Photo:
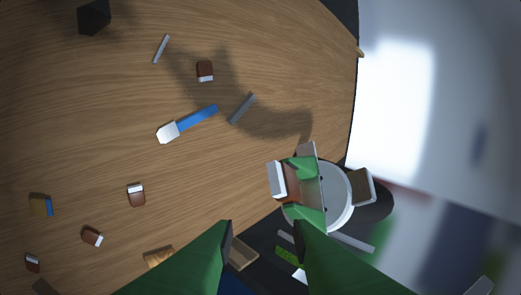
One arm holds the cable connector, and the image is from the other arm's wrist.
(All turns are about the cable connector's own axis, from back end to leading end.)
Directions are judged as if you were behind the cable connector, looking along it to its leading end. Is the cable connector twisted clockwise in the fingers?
Yes
